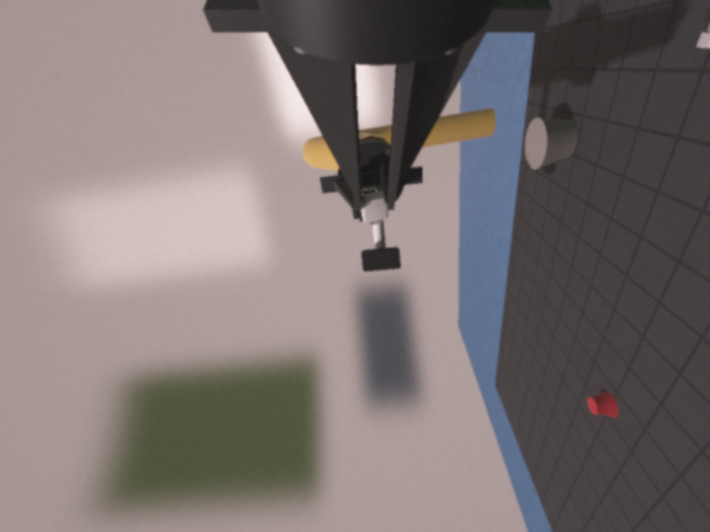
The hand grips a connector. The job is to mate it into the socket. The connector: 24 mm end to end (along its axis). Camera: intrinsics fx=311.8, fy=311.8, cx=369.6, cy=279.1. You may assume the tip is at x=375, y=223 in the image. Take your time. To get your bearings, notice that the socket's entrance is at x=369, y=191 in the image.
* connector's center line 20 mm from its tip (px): x=374, y=201
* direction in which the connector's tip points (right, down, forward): [0.04, 0.39, 0.92]
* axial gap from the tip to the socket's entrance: 2.2 mm
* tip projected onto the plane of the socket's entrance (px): x=375, y=225
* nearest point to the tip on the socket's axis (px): x=368, y=189

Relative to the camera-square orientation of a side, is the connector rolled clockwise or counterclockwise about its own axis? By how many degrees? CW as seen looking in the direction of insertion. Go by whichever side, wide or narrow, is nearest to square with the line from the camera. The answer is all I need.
counterclockwise, 10°

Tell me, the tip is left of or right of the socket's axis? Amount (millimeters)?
right, 3.3 mm

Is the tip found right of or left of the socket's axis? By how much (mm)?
right, 3.3 mm

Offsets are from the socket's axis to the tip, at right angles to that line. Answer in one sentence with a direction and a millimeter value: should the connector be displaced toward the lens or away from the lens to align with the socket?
It should be displaced 23.7 mm away from the lens.

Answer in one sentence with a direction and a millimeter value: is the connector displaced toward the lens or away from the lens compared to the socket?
It is displaced 23.7 mm toward the lens.

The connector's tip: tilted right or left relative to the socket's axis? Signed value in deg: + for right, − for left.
1

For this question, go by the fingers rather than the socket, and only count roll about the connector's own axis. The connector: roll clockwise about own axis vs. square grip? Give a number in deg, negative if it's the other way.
-12
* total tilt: 1°
